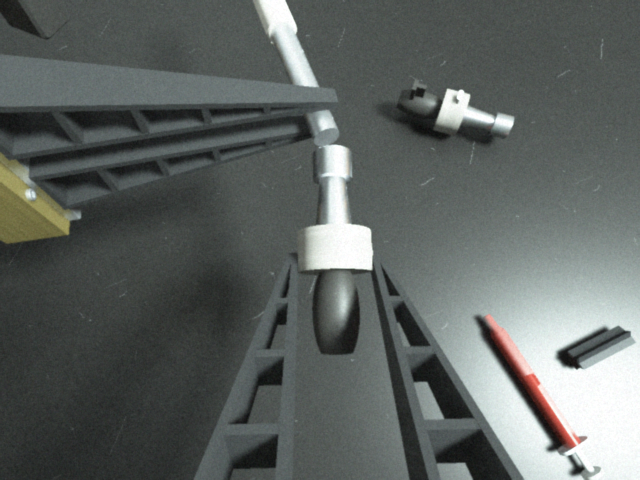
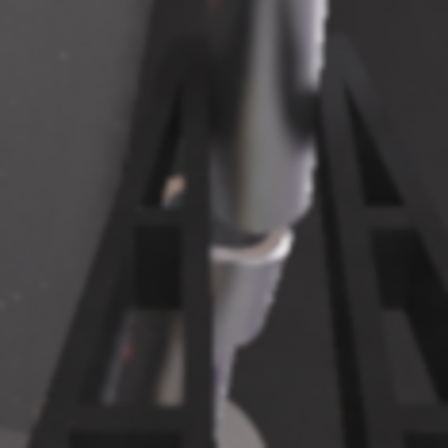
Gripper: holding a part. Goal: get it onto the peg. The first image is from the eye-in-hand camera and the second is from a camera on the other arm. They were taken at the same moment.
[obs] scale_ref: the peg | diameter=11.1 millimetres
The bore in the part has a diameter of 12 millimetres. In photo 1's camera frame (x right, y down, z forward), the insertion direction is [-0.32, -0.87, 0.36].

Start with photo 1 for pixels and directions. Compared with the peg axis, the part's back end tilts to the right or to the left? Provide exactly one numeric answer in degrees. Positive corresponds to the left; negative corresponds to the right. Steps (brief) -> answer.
Leading end at (331, 153)
50 mm back along its center line: (335, 271)
If it were straight, that would be at (376, 259)
The difference has a component of 44.6 px to the left
At about 2.6 px/mm, that's 44.6 / 2.6 = 17.2 mm
Its back end leans asin(17.2 / 50) = 20° that way, so its leading end points to the right
Answer: 20

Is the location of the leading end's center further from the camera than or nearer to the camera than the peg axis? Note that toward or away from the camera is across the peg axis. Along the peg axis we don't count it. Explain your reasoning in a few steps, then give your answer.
Photo 1: leading end at (331, 153), peg at (326, 137)
Photo 2: leading end at (218, 217), peg at (257, 192)
Let g be the gap along the axis, d the offset away from photo 1's camera, and s the offset to the right in photo 1
s ≈ -0.6 mm
In photo 1 it looks 6.8 mm out along the axis: 0.82 g + 0.57 d = 6.8
In photo 2 it looks -4.2 mm across the axis (right is positive): -0.96 d + 0.28 s = -4.2
Solving: g = 5.4 mm, d = 4.2 mm
Answer: further

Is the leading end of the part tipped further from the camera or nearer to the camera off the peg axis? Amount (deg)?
nearer, 8°
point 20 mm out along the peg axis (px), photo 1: (343, 176)
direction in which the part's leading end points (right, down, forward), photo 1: [-0.02, -0.98, 0.18]
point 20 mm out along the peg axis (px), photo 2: (253, 303)
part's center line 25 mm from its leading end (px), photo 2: (168, 390)
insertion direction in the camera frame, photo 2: [0.00, -0.75, -0.66]
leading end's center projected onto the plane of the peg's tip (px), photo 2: (219, 186)
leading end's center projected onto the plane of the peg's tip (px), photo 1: (327, 143)

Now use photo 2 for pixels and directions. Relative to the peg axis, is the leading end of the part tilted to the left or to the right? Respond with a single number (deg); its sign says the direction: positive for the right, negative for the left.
13

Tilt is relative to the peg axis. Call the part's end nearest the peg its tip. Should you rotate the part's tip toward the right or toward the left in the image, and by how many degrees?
Toward the left, 13°

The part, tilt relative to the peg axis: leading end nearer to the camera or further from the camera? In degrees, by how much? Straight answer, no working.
further, 17°

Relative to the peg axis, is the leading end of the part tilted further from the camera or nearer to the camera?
further
